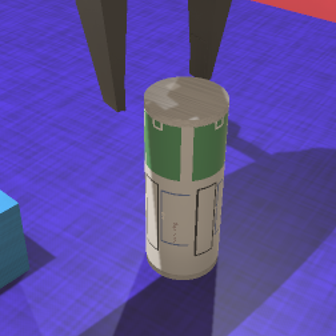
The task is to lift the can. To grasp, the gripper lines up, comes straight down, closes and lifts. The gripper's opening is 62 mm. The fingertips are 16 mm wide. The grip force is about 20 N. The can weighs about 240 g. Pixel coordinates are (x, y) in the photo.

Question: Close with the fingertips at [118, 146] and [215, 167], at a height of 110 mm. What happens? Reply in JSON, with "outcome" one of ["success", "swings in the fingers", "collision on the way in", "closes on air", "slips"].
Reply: {"outcome": "slips"}
